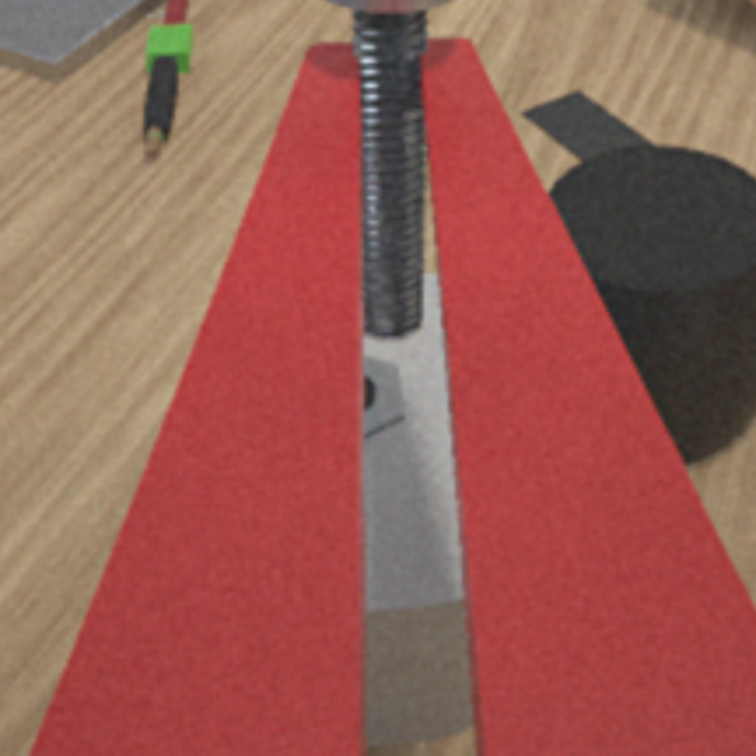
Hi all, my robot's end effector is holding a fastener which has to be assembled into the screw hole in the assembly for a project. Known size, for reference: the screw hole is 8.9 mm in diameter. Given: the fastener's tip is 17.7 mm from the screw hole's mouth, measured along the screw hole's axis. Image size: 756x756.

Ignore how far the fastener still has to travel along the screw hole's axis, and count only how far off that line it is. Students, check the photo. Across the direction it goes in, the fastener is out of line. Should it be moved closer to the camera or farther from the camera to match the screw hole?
Farther
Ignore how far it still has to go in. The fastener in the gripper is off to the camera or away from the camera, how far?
To the camera, 6 mm.
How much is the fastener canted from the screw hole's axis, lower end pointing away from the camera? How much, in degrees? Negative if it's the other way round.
-7
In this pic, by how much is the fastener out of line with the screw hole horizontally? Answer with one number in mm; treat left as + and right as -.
-6 mm
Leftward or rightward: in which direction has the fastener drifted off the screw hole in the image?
Rightward
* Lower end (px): (388, 323)
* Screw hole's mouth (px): (341, 393)
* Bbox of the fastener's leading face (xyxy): [355, 304, 422, 343]
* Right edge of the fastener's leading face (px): (422, 322)
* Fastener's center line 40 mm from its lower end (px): (389, 2)
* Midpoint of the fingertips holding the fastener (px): (389, 56)
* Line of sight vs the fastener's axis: 53 degrees
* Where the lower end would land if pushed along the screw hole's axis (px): (393, 422)
